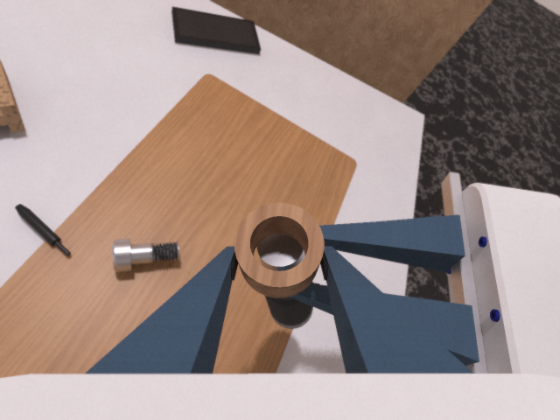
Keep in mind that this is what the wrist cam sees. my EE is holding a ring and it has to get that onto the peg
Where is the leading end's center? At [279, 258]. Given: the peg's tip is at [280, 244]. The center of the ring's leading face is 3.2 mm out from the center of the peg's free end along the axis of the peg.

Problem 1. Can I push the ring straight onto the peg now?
Not yet. Swing the ring's back end 4 deg left and 7 deg away from the camera, pivoting on its leading end. Shift the ring 1.6 mm right and 7.9 mm away from the camera. Then push it straight on.

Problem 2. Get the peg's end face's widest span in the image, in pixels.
47

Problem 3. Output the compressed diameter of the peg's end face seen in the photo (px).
42

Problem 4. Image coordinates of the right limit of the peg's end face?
[303, 240]

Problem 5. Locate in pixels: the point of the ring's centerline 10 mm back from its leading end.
[279, 250]

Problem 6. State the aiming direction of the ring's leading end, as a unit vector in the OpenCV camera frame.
[0.00, 0.44, 0.90]

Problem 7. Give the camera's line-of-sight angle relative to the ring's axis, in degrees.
18

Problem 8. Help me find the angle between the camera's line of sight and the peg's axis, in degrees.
27

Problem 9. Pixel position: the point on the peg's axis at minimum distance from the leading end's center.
[279, 241]

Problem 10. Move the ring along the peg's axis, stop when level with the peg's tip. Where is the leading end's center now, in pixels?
[279, 261]

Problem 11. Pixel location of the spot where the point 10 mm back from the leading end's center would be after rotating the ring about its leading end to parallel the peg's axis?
[277, 247]
